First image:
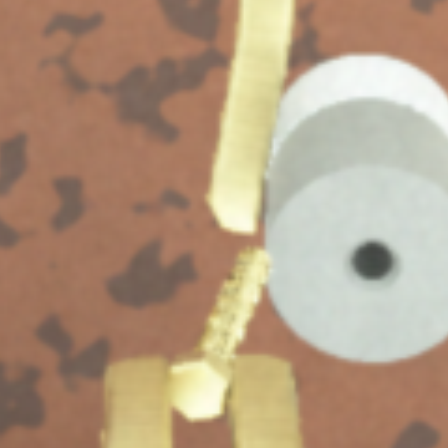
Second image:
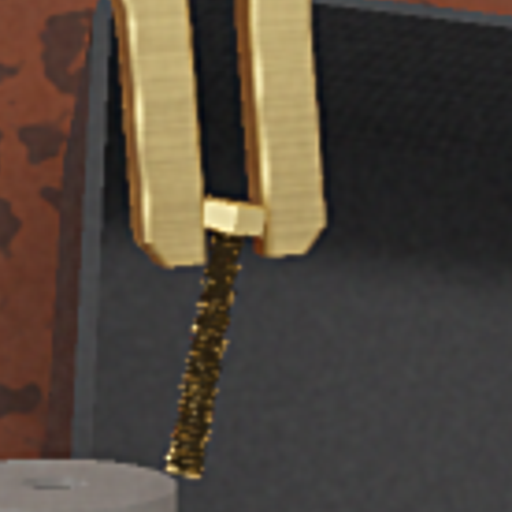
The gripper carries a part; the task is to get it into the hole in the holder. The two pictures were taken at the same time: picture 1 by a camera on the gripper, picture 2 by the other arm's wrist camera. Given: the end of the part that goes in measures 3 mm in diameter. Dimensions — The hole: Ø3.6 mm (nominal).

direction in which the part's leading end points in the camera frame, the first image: [0.26, -0.25, 0.93]
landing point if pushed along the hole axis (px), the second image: (183, 478)
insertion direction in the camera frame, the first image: [0.07, -0.25, 0.96]
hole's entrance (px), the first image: (372, 265)
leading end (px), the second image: (183, 473)
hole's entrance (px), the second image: (53, 483)

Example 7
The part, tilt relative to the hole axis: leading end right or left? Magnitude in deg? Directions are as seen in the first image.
11° right

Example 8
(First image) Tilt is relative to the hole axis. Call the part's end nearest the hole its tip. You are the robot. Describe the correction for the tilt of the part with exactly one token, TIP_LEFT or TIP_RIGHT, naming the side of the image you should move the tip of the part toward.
TIP_LEFT
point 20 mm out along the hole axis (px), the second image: (53, 215)
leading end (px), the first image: (254, 262)
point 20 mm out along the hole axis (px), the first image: (380, 394)
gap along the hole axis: 0.4 mm
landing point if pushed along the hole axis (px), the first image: (255, 260)
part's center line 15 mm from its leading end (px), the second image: (220, 277)
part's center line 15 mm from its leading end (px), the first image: (213, 353)
